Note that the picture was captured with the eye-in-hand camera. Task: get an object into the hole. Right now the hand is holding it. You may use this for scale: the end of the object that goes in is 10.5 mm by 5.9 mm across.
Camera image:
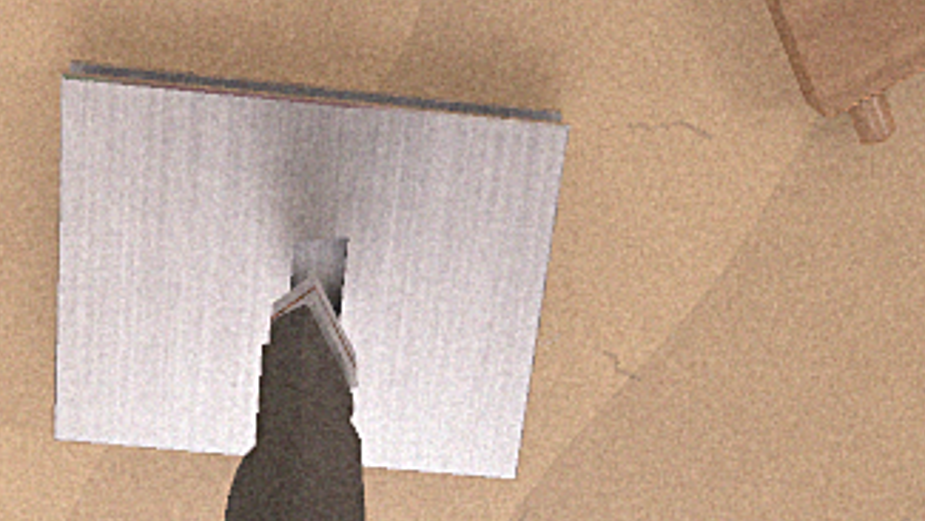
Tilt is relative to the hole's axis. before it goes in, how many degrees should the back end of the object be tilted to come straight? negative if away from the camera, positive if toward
+2°

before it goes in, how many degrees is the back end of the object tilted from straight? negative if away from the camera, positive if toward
-2°

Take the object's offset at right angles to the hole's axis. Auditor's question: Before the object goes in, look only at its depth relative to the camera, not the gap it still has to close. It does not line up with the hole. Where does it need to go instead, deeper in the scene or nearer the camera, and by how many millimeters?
Nearer the camera, 2 mm

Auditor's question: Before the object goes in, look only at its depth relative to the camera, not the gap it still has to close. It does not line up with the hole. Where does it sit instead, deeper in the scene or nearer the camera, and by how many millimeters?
Deeper in the scene, 2 mm

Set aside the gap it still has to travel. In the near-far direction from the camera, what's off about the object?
It's too far from the camera.

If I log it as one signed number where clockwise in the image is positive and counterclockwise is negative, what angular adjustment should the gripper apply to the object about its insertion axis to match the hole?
31°

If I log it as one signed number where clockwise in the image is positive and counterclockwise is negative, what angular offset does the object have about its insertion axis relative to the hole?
-31°

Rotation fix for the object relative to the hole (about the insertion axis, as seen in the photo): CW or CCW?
CW
